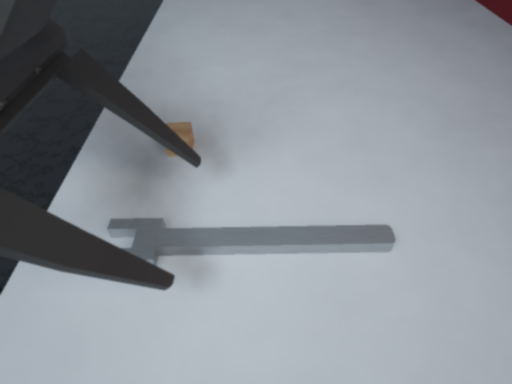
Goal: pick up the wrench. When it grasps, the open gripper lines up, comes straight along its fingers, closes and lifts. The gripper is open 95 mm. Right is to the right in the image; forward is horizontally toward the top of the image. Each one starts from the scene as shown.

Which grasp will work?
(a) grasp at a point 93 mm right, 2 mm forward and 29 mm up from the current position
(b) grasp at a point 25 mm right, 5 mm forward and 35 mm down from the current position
(b)
